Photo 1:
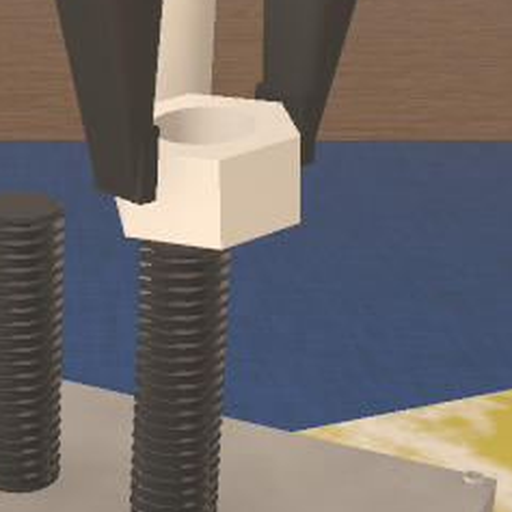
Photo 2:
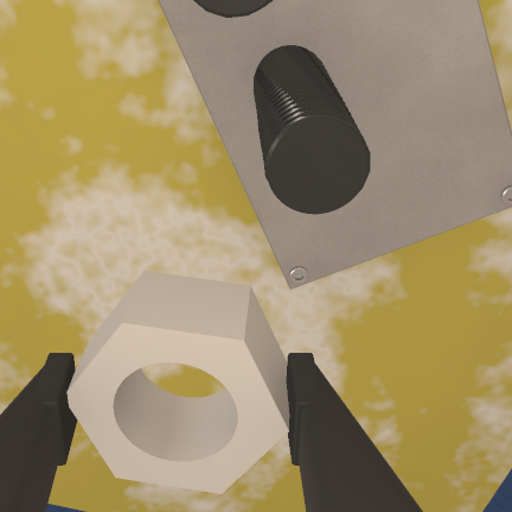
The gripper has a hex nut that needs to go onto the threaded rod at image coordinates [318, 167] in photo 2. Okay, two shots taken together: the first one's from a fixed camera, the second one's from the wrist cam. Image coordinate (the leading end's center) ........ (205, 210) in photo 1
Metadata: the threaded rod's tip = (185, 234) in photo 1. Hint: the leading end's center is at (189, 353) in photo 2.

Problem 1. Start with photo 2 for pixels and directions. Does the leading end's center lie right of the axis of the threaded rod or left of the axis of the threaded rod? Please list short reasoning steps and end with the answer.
Leading end at (189, 353), threaded rod at (318, 167)
Gap along the axis ≈ 22.2 mm
Pushed straight on, it lands at (193, 300)
Its miss has a component of 133.7 px left
Scale that way ≈ 4.26 px/mm
Offset = 133.7 / 4.26 = 31.4 mm
Final answer: Left
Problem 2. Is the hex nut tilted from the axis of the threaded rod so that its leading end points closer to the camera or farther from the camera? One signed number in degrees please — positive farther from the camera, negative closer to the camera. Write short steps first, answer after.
Leading end at (189, 353)
20 mm back along its center line: (175, 412)
If it were straight, that would be at (184, 413)
The difference has a component of 1.2 px closer to the camera
At about 4.06 px/mm, that's 1.2 / 4.06 = 0.3 mm
Its back end leans asin(0.3 / 20) = 1° that way, so its leading end points farther from the camera
Final answer: 1
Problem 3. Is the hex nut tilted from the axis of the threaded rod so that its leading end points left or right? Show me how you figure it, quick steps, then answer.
Leading end at (189, 353)
20 mm back along its center line: (175, 412)
If it were straight, that would be at (184, 413)
The difference has a component of 9.2 px left
At about 5.13 px/mm, that's 9.2 / 5.13 = 1.8 mm
Its back end leans asin(1.8 / 20) = 5° that way, so its leading end points right
Final answer: Right
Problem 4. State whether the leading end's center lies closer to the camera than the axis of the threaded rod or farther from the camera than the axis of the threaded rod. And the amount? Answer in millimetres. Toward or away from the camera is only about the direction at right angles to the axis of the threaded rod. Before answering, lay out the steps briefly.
Photo 2: leading end at (189, 353), threaded rod at (318, 167)
Photo 1: leading end at (205, 210), threaded rod at (185, 234)
Let g be the gap along the axis, d the offset away from photo 2's camera, and s the offset to the right in photo 2
s ≈ -31.4 mm
In photo 2 it looks 28.7 mm out along the axis: 0.37 g + 0.9 d + 0.25 s = 28.7
In photo 1 it looks 5.5 mm out along the axis: 0.94 g - 0.22 d + 0.26 s = 5.5
Solving: g = 21.9 mm, d = 31.6 mm
Final answer: 31.6 mm farther
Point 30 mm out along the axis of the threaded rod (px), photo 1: (190, 121)
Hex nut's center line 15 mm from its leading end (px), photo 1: (204, 148)
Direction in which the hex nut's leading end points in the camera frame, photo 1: [0.06, 0.92, 0.38]
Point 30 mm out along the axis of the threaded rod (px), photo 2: (337, 224)
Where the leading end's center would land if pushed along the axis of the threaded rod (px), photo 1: (201, 302)
